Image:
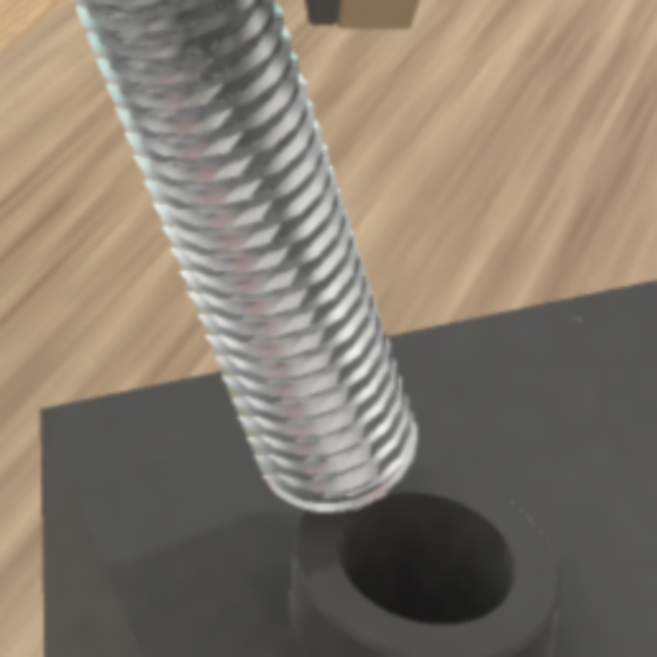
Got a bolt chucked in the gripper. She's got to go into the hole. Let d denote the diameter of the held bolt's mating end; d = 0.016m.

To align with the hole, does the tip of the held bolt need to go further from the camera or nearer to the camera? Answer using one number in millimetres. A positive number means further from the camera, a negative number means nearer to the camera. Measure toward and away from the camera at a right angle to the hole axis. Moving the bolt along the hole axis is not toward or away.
-6.9
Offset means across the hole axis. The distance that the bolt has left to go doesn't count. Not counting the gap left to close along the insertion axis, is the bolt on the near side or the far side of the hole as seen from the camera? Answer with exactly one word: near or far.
far
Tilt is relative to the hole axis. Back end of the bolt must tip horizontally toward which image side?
Right
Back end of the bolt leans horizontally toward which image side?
Left
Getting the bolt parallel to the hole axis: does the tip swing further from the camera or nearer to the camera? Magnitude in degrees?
nearer, 10°
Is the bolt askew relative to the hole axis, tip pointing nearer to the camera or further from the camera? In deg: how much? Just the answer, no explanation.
further, 10°
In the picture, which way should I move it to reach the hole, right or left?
right
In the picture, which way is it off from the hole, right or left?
left
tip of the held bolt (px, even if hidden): (339, 449)
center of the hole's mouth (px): (425, 555)
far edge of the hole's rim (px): (428, 493)
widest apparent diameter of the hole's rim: 181 px
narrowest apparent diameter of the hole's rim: 128 px
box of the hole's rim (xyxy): [337, 492, 514, 625]
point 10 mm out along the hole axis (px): (434, 470)
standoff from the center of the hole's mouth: 4.7 mm
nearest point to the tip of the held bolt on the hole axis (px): (429, 516)
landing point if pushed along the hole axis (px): (336, 488)
